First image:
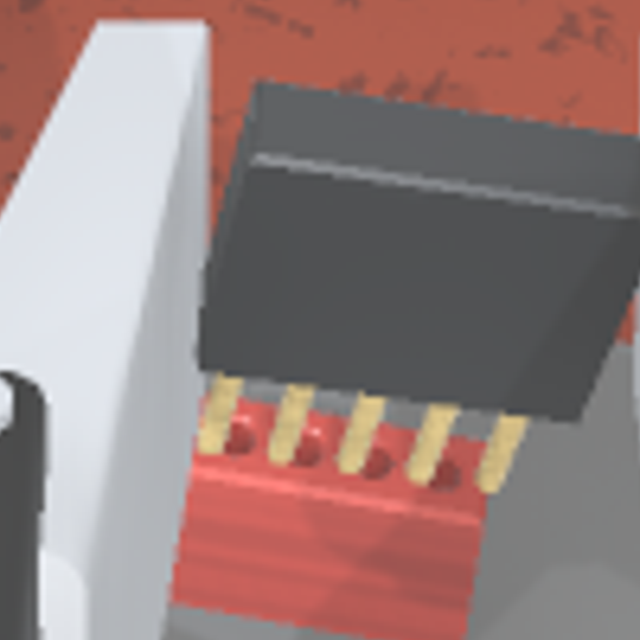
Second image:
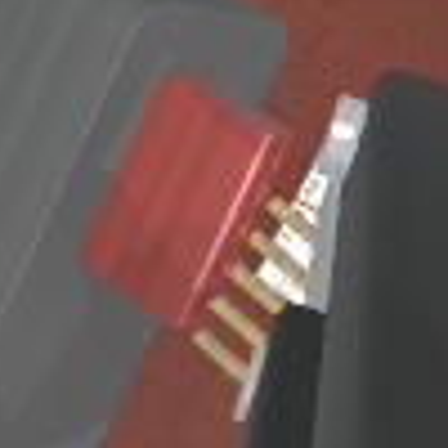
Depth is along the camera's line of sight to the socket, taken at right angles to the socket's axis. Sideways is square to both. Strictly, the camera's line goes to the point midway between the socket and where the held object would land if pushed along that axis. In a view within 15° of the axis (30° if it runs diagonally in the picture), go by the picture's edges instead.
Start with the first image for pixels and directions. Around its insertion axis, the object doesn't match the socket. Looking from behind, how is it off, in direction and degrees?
Counter-clockwise by 7.1°
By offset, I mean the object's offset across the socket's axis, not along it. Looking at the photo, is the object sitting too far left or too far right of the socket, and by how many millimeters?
Too far right, 2 mm
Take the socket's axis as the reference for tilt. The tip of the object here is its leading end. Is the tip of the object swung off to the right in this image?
No.
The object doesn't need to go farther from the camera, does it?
Yes, it does.
